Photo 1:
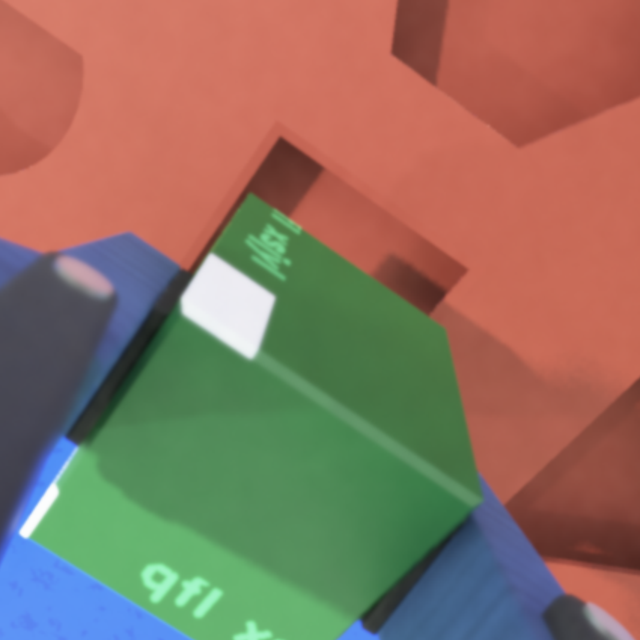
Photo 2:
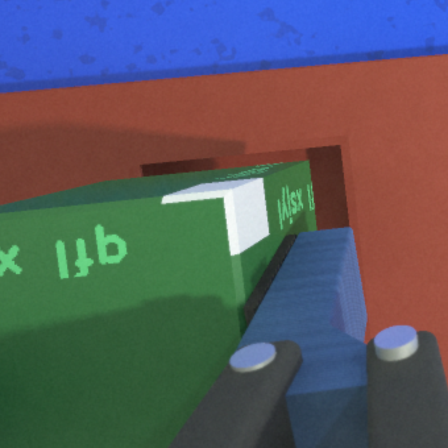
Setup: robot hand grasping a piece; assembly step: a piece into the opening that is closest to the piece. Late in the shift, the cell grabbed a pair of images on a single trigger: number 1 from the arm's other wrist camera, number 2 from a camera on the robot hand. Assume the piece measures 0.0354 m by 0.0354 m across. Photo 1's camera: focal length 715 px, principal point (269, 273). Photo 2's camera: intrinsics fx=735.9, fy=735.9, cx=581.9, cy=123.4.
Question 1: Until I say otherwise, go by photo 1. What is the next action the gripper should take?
Shift the piece 2.2 mm to the right. Then push it straight in.
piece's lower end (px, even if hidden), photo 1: (282, 345)
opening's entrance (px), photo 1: (308, 292)
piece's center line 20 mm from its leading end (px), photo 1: (264, 412)
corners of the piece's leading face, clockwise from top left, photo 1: (252, 198), (437, 327), (308, 472), (140, 361)
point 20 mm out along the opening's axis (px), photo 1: (298, 340)
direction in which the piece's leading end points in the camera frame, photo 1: [0.13, -0.35, 0.93]
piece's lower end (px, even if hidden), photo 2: (222, 265)
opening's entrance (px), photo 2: (251, 250)
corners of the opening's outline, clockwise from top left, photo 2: (137, 165), (339, 145), (360, 332), (162, 357)
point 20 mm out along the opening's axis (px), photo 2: (215, 273)
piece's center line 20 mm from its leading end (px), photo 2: (174, 295)
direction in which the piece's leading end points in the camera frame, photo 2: [-0.12, -0.05, 0.99]
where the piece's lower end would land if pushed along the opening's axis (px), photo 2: (258, 241)
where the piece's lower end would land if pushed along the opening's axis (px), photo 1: (296, 294)
